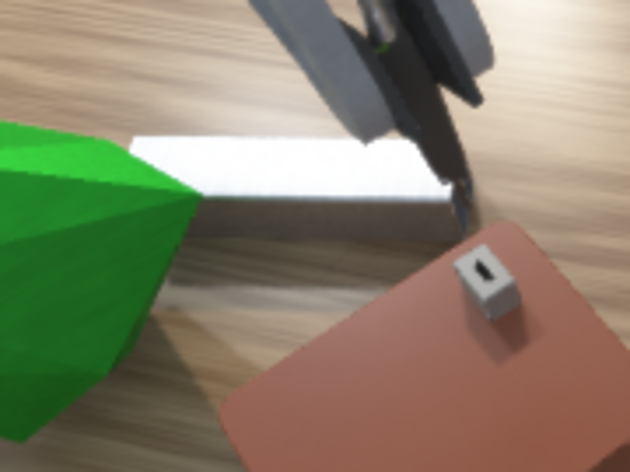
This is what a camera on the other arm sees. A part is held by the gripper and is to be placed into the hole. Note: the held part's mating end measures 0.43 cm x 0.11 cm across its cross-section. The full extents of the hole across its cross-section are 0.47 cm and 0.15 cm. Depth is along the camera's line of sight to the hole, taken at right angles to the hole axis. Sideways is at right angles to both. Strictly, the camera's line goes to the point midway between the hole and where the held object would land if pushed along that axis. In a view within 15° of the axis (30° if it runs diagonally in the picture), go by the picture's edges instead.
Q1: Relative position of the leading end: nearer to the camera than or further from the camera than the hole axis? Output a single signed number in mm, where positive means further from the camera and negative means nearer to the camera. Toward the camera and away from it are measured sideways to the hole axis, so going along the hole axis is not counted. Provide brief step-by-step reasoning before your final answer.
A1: Leading end at [465, 198], hole at [483, 271]
Gap along the axis ≈ 28.5 mm
Pushed straight in, it lands at [500, 294]
Its miss has a component of 28.0 px nearer to the camera
Scale that way ≈ 5.14 px/mm
Offset = 28.0 / 5.14 = 5.4 mm
Final answer: -5.4
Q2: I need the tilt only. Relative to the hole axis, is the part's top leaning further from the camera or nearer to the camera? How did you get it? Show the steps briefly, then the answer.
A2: Leading end at [465, 198]
30 mm back along its center line: [394, 45]
If it were straight, that would be at [410, 51]
The difference has a component of 12.1 px further from the camera
At about 6.45 px/mm, that's 12.1 / 6.45 = 1.9 mm
Its top leans asin(1.9 / 30) = 4° that way, so its leading end points nearer to the camera
Final answer: Further
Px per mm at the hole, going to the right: 6.1
